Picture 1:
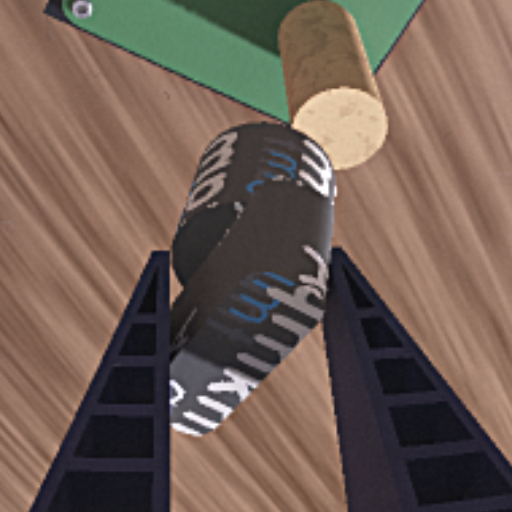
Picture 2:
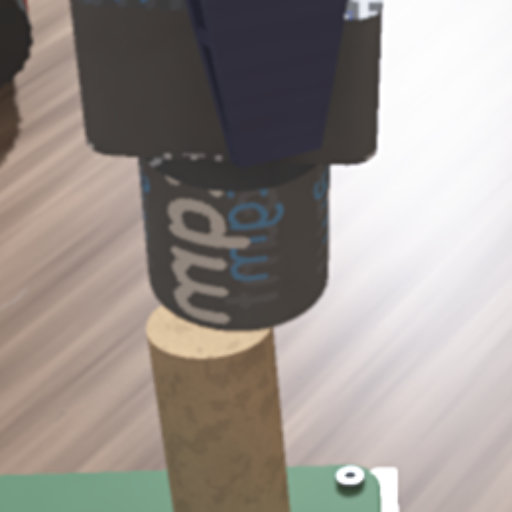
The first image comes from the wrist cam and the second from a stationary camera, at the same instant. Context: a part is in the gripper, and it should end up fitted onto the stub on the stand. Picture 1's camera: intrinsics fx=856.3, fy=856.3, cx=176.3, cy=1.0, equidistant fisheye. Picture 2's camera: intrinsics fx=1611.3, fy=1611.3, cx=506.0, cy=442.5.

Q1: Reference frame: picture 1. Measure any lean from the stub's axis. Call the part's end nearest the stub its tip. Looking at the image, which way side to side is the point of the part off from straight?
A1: Right
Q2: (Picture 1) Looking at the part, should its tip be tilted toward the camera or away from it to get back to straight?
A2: toward
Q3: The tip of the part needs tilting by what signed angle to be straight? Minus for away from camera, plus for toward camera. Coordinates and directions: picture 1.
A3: +2°
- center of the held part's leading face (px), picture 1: x=266, y=179
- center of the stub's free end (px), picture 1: x=339, y=129
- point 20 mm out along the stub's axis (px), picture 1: x=353, y=189
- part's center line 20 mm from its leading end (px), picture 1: x=251, y=250
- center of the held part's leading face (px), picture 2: x=239, y=273
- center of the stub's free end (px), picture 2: x=209, y=322
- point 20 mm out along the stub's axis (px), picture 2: x=195, y=207
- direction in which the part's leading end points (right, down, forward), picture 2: [-0.09, 0.69, 0.71]
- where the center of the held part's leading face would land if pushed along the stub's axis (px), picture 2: x=249, y=372
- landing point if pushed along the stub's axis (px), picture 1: x=262, y=129
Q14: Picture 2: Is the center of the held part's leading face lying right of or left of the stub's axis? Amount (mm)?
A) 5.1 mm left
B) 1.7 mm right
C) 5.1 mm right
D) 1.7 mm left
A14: C
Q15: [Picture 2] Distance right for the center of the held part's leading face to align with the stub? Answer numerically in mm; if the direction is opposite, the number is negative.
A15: -5.1
